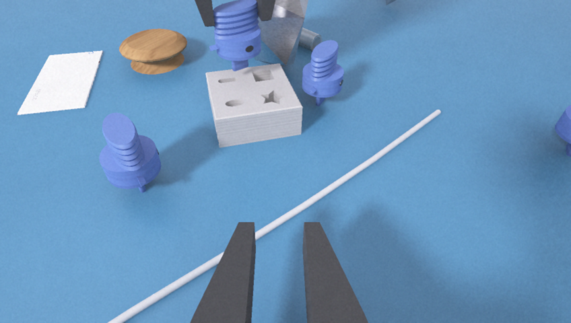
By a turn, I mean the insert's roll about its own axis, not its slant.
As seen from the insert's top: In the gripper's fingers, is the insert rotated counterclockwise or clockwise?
counterclockwise
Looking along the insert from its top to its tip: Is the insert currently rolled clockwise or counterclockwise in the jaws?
counterclockwise
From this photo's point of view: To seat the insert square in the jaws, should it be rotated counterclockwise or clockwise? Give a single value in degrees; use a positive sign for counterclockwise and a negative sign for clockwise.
-20
